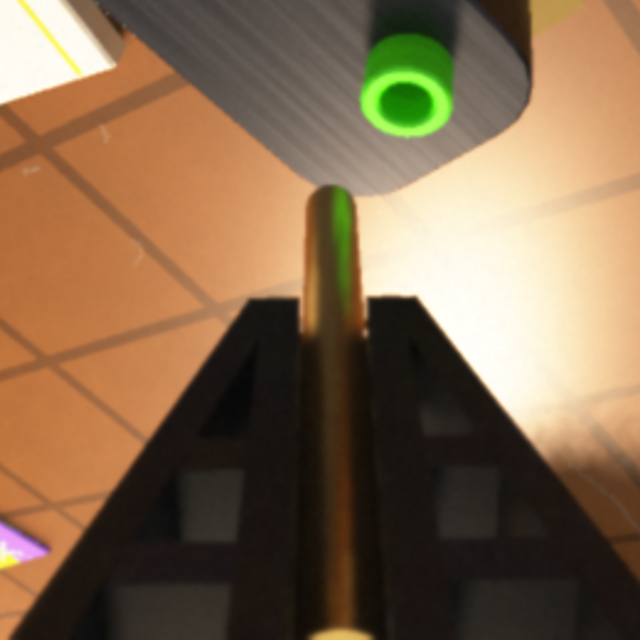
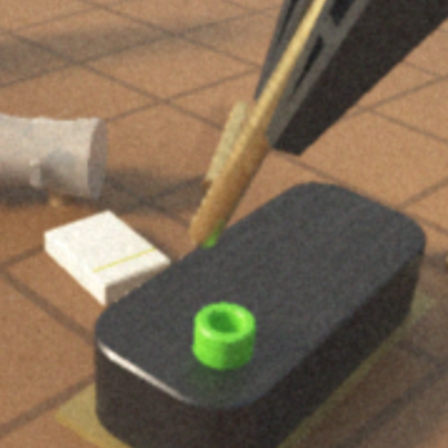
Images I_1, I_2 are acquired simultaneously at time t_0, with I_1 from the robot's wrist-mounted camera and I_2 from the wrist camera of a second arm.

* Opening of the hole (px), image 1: (405, 104)
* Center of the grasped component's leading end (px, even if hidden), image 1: (330, 198)
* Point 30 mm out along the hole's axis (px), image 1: (379, 341)
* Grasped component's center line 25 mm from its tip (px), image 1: (334, 348)
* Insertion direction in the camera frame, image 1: [0.15, -0.60, 0.78]
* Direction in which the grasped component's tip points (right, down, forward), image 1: [0.02, -0.33, 0.94]
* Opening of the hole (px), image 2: (226, 320)
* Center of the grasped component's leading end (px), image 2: (198, 242)
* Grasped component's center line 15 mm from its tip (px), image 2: (239, 170)
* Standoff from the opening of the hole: 10.4 mm
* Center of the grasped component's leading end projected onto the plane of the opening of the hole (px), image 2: (194, 296)
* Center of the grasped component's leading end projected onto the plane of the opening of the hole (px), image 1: (343, 128)
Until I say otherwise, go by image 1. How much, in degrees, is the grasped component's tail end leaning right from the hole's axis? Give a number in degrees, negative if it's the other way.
6
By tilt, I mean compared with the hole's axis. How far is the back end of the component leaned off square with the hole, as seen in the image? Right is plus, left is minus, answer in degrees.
6°
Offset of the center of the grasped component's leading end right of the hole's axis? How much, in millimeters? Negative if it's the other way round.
-6.1
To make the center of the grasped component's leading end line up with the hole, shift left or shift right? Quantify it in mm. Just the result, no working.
6.1 mm right
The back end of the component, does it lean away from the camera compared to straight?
No
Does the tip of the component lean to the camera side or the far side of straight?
It leans to the far side, by 19°.
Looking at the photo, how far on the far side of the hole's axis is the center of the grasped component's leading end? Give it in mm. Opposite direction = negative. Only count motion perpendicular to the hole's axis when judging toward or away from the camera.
4.7
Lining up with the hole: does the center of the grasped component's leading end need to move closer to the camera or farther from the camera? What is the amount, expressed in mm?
4.7 mm closer
